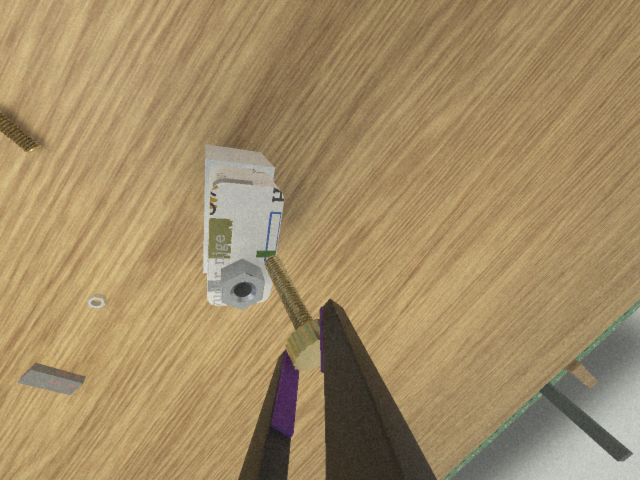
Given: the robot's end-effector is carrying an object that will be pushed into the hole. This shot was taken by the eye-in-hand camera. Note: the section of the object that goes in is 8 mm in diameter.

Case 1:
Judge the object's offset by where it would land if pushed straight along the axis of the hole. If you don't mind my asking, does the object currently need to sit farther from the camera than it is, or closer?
farther
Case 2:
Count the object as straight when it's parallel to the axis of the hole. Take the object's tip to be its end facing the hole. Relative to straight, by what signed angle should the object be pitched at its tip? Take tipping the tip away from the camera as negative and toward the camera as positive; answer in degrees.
-12°
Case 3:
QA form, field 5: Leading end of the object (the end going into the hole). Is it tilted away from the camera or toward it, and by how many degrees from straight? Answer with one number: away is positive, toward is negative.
-12°
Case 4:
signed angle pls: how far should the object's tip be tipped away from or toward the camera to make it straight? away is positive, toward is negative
+12°
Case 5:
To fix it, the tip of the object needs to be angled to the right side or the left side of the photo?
It needs to be angled to the right side.
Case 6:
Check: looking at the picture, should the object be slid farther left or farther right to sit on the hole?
Farther left
